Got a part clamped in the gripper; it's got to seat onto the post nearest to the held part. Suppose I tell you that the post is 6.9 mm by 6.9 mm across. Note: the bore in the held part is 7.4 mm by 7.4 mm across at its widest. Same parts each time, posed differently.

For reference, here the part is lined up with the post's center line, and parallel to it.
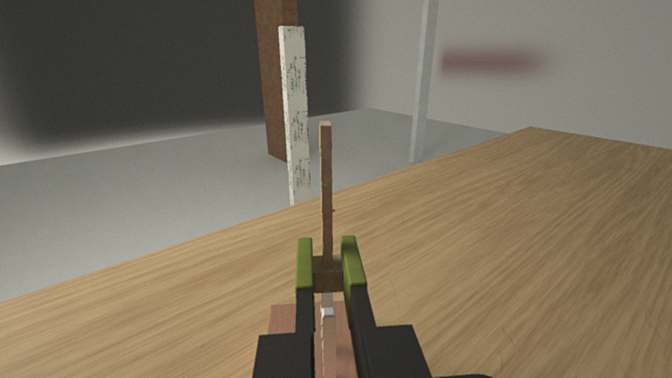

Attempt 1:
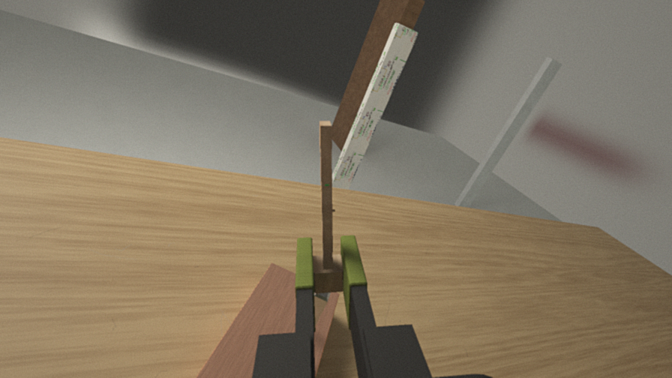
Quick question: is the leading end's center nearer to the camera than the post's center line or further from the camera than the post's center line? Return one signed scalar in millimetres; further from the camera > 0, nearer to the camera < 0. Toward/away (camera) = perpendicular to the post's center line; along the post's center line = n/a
0
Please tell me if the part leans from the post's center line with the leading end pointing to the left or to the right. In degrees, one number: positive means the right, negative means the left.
21
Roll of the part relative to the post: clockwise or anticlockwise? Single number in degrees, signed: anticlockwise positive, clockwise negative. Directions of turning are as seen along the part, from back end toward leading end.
17
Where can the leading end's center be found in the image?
(328, 283)
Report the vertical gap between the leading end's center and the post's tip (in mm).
6 mm

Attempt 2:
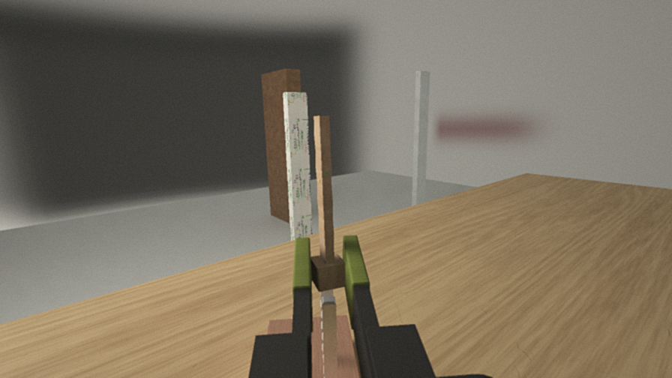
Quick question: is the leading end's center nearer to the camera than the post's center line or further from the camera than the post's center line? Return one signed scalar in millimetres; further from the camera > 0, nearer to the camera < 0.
-2
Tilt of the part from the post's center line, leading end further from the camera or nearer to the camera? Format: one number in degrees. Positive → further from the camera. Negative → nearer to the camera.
0
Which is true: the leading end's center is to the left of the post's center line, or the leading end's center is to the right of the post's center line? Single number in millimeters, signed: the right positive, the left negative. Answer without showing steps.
0
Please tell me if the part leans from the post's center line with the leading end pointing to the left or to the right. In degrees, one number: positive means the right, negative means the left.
1
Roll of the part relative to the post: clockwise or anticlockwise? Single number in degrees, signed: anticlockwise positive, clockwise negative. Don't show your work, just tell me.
14
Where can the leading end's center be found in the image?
(328, 282)
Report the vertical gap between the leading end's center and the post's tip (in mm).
9 mm

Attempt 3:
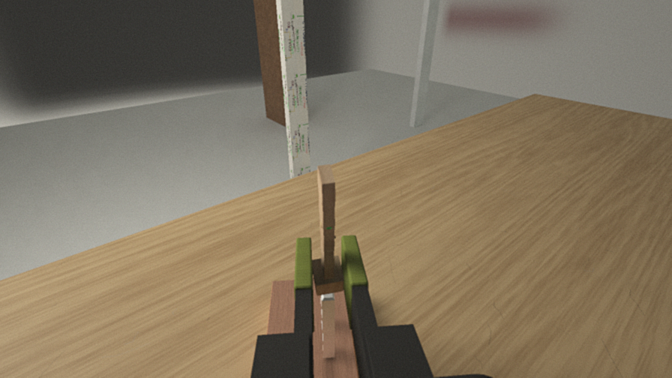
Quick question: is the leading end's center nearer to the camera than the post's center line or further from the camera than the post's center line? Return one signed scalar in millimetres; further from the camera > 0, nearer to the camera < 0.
-4
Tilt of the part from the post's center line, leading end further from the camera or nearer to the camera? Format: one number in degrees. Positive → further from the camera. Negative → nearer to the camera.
19
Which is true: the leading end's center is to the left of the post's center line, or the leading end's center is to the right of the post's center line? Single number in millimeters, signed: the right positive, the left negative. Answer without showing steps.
0
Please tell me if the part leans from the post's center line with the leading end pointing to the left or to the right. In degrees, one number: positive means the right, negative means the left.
0
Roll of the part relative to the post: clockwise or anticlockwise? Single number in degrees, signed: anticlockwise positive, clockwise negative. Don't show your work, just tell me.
7
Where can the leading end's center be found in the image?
(327, 281)
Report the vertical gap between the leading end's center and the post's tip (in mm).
13 mm

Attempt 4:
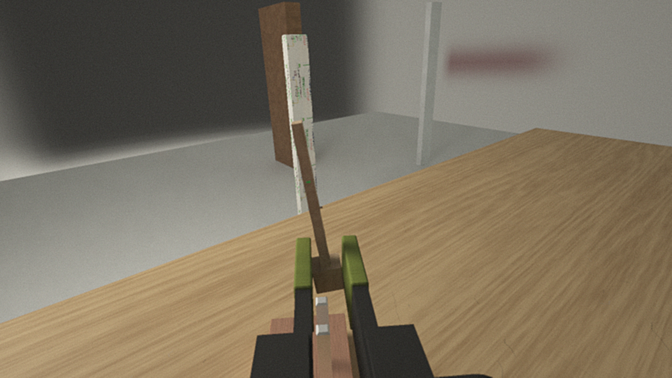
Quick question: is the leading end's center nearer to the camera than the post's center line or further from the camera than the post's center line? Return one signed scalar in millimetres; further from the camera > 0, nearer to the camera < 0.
0
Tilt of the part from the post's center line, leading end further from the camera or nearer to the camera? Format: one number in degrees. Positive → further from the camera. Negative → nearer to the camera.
-3
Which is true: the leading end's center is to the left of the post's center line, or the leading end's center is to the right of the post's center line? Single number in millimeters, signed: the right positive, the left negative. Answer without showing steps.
5
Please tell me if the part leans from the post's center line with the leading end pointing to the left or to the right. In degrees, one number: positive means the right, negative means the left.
7
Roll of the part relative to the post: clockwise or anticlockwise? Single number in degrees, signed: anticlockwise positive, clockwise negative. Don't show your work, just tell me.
1
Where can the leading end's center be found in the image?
(330, 283)
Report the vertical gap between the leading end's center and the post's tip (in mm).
28 mm

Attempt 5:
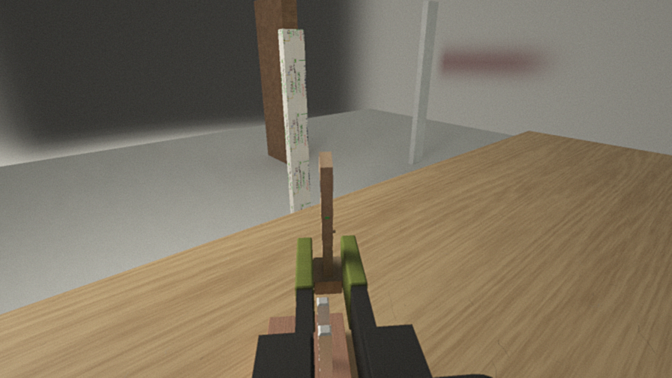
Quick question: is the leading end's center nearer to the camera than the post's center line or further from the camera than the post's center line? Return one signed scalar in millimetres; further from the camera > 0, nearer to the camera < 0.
4
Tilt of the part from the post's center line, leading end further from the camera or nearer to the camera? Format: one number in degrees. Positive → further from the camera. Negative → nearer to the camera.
20
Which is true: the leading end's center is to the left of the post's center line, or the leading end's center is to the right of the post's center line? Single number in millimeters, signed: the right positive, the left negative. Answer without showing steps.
2
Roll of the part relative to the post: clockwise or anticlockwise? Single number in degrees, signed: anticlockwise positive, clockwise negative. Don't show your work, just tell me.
-1
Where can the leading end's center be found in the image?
(327, 281)
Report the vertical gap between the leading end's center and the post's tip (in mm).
27 mm

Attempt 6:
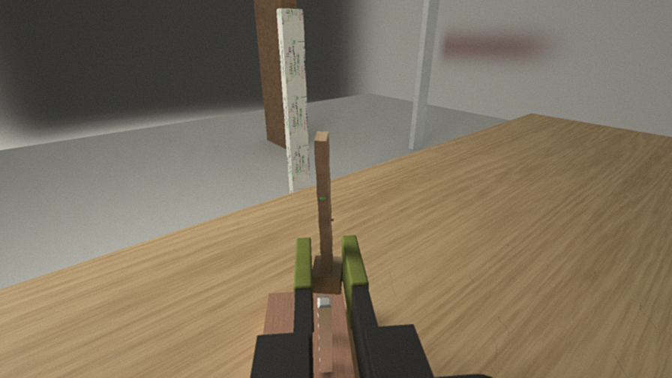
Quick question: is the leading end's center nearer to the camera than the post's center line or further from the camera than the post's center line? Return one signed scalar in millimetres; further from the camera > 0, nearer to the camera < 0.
0
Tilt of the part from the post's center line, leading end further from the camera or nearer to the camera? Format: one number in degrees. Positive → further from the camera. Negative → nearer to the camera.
7
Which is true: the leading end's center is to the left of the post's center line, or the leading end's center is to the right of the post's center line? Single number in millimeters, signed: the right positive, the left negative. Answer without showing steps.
2
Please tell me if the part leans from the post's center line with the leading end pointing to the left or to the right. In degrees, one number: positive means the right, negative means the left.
1
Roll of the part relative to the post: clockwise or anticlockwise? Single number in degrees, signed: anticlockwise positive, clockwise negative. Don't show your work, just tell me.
-10
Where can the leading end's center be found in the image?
(328, 283)
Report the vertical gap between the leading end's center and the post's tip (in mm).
12 mm

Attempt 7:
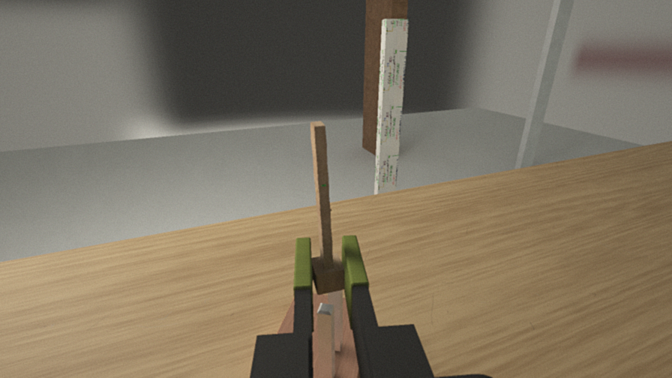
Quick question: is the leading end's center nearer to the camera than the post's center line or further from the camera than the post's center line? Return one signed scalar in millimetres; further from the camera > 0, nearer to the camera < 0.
4
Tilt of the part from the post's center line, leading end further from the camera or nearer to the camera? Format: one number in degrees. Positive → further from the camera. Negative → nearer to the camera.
0
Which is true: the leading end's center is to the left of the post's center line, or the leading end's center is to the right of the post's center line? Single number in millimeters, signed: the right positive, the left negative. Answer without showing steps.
2
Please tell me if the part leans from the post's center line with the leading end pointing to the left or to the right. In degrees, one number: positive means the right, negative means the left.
2
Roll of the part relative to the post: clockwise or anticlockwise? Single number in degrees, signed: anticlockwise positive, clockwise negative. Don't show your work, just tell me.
27
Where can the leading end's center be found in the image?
(328, 283)
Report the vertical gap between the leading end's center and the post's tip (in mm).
11 mm
